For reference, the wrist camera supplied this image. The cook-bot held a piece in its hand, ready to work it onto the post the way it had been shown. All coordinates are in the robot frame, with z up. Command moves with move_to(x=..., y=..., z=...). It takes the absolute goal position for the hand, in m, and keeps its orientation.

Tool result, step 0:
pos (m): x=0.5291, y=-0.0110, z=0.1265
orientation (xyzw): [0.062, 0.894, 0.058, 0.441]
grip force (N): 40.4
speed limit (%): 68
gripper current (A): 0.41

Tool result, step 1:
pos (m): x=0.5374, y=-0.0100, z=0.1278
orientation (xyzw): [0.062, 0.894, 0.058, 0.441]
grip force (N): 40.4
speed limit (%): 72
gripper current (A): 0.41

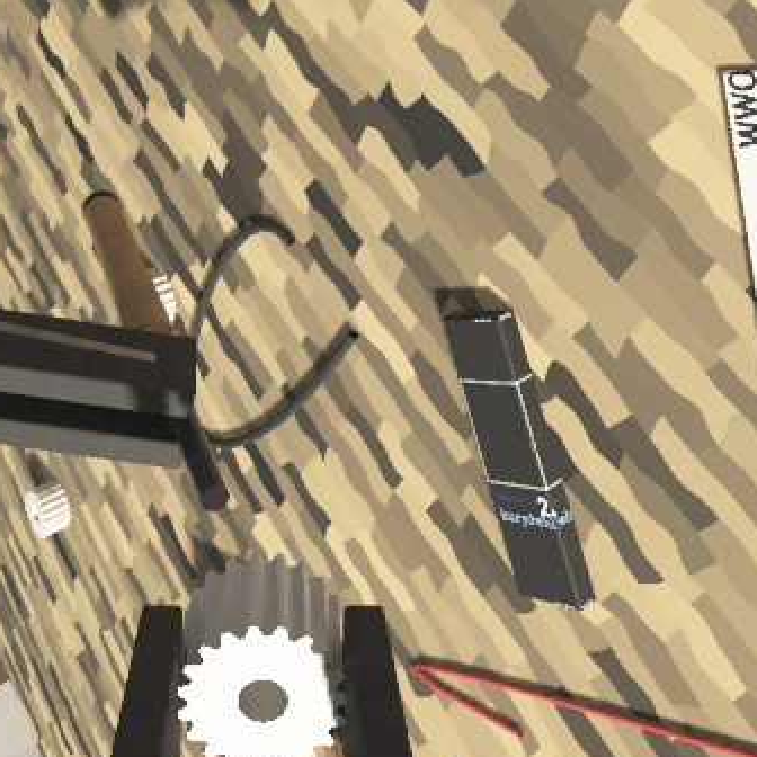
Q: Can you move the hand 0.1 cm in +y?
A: move_to(x=0.5374, y=-0.0090, z=0.1278)
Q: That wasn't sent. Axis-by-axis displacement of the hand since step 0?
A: x=0.0083, y=0.0010, z=0.0013
